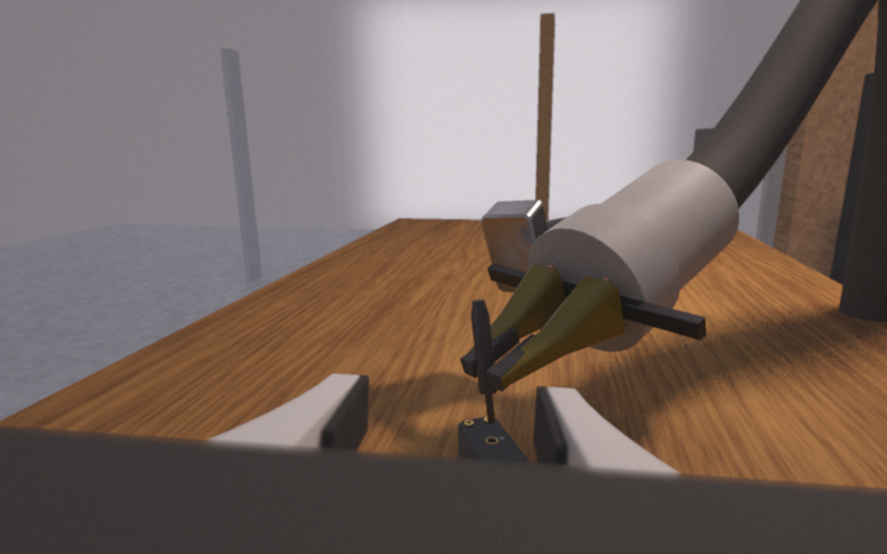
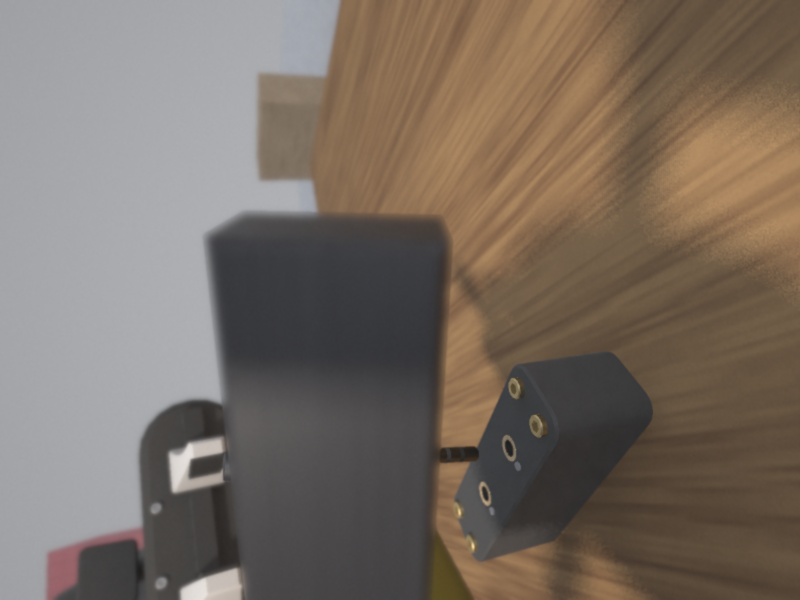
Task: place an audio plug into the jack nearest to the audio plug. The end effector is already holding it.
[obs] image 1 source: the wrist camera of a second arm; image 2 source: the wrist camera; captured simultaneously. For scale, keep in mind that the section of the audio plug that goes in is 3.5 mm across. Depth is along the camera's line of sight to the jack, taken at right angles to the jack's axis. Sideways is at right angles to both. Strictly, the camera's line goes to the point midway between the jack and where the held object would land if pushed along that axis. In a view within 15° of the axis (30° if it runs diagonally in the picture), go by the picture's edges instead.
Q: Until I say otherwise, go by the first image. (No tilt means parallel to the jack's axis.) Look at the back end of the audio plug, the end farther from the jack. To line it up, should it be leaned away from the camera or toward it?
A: Toward it
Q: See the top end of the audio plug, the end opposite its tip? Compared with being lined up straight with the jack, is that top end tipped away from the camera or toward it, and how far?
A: Away from the camera, 9 degrees.
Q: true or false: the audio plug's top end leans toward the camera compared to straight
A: false
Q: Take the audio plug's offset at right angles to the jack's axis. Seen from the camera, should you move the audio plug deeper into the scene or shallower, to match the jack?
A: Shallower
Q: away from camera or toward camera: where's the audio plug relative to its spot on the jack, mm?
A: away from camera, 0.8 mm
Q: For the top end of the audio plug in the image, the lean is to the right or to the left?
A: left
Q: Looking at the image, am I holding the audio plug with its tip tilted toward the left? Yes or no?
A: No
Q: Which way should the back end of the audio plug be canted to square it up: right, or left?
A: It should be canted right.
